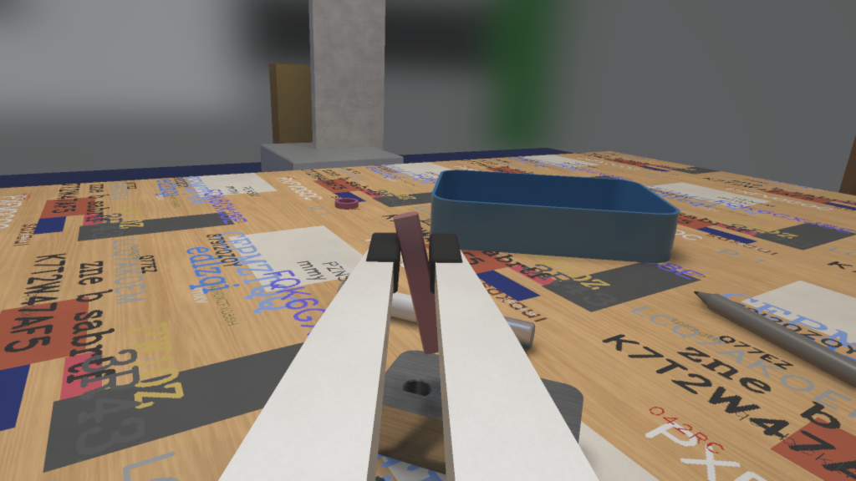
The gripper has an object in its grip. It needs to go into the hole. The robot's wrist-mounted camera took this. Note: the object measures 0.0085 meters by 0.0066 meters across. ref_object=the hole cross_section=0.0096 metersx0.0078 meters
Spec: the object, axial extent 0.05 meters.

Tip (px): (435, 349)
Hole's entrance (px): (417, 387)
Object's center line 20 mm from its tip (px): (424, 297)
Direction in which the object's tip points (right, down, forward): [0.20, 0.95, 0.24]
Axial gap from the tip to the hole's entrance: 1.24 cm
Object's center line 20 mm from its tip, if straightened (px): (438, 298)
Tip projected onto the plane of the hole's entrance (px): (434, 380)

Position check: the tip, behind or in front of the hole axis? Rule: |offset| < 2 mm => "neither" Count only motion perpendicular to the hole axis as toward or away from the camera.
Behind

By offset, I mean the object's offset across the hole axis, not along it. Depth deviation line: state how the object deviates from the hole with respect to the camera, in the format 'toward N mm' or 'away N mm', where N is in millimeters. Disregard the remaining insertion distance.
away 5.0 mm

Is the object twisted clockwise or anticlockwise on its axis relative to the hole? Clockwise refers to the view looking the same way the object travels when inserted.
Anticlockwise

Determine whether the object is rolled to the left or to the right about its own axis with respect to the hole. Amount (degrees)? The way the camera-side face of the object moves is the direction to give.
20.8 deg right

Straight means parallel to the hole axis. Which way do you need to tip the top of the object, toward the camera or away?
toward

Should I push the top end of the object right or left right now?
Right

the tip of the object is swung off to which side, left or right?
right
